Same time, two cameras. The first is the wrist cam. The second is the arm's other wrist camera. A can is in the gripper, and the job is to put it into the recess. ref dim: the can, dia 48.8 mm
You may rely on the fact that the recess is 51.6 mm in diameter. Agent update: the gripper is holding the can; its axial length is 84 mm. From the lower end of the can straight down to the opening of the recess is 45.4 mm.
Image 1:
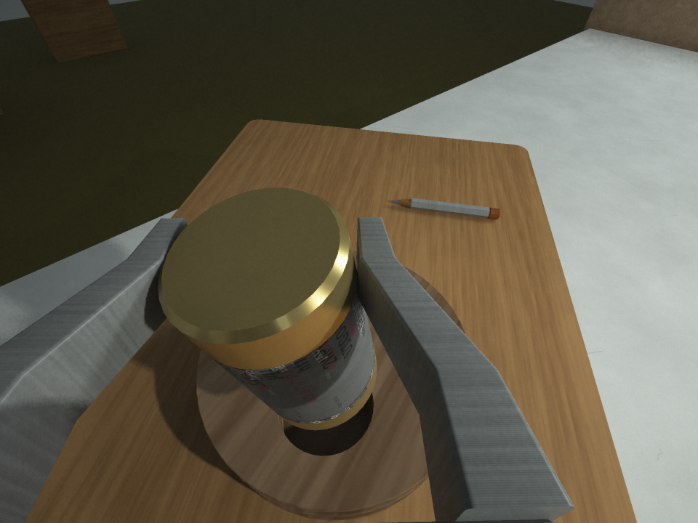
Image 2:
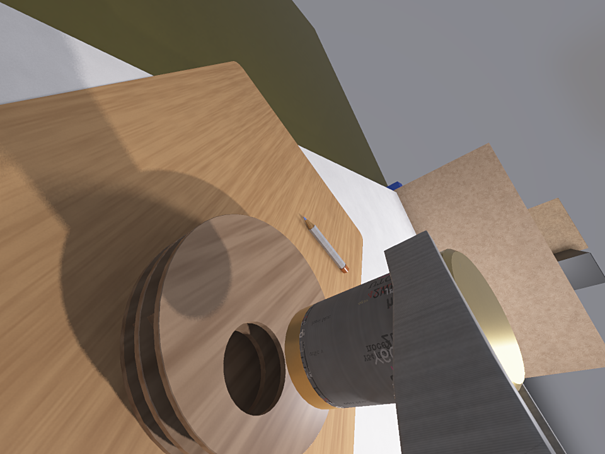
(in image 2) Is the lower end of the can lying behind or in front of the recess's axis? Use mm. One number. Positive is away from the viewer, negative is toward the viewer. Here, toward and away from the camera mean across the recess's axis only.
-1.2

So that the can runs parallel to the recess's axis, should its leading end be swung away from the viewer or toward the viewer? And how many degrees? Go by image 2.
10° toward

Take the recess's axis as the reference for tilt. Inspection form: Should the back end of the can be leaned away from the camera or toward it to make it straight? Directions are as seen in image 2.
The back end should be leaned 10° away from the camera.

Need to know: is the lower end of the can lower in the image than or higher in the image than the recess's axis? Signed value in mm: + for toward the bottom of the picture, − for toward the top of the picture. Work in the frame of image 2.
2.3

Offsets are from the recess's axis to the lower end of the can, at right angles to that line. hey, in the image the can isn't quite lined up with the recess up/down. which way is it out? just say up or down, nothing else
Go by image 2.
down
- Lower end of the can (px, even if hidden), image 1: [321, 370]
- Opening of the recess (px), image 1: [325, 402]
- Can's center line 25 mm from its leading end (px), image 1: [307, 346]
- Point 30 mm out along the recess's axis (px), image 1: [323, 379]
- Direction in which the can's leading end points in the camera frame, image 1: [0.15, 0.61, 0.78]
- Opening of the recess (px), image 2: [257, 364]
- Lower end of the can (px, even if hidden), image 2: [318, 354]
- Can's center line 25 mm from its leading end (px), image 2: [355, 344]
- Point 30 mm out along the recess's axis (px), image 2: [296, 355]
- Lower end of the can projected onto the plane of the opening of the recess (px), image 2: [256, 369]
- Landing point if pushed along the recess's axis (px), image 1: [325, 407]
